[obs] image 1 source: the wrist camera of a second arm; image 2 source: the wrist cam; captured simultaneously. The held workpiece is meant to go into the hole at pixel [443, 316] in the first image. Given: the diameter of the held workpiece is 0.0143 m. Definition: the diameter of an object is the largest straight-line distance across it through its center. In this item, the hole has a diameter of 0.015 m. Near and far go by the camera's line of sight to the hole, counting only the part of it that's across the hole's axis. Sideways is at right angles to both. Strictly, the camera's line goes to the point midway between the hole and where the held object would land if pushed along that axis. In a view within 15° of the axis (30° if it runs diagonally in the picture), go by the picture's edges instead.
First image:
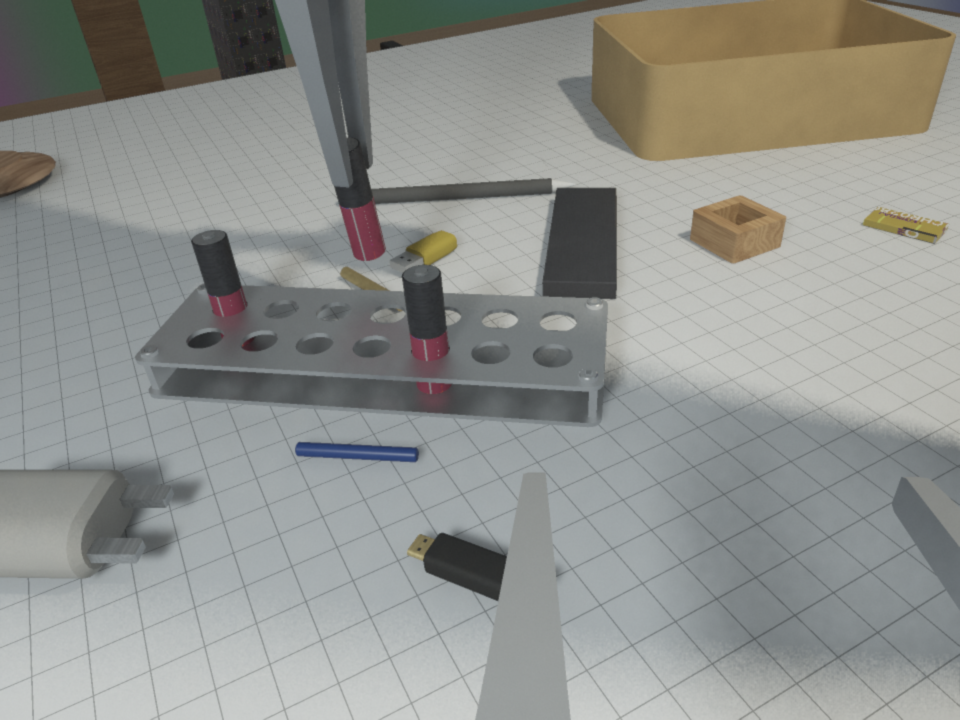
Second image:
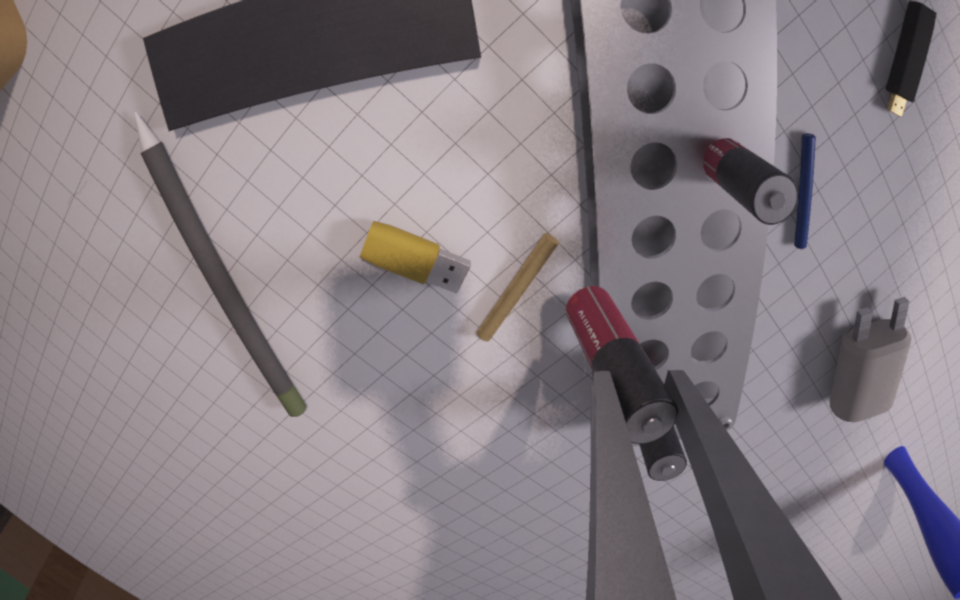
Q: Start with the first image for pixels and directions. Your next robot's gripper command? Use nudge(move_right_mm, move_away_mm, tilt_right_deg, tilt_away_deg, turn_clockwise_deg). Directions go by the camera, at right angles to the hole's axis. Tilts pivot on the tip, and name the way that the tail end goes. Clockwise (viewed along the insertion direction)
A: nudge(26.8, -34.7, 4, 6, 0)

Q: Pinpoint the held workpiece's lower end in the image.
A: [369, 251]

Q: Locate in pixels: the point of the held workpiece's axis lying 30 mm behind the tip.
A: [353, 190]

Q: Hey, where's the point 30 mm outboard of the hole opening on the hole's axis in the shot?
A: [436, 250]

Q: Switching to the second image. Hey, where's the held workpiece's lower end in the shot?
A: [588, 306]

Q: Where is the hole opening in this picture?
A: [654, 166]

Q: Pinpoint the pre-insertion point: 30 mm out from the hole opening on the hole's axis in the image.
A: [688, 201]

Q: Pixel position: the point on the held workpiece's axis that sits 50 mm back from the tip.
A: [650, 423]

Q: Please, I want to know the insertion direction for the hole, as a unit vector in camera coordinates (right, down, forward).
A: [0.01, -0.50, 0.87]

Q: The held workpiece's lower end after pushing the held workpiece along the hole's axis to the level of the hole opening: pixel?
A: [580, 281]

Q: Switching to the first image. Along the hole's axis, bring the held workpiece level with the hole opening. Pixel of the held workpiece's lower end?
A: [374, 282]
